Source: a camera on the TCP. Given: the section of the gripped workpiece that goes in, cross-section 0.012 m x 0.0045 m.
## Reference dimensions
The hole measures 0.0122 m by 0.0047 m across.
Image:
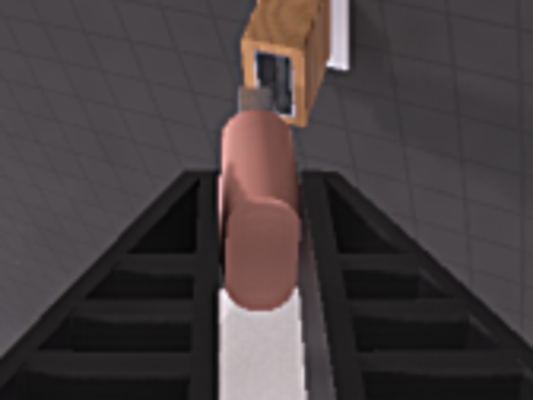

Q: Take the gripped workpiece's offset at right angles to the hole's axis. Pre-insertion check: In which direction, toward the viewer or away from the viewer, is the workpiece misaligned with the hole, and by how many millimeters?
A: Away from the viewer, 2.9 mm
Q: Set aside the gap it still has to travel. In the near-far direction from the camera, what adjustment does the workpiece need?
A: Move it nearer the camera.
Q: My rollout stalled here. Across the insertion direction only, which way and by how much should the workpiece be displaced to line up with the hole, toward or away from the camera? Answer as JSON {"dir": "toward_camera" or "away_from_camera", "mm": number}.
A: {"dir": "toward_camera", "mm": 2.9}
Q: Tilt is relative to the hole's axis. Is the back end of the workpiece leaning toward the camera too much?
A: Yes
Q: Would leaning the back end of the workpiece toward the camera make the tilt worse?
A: Yes
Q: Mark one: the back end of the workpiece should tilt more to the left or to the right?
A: left
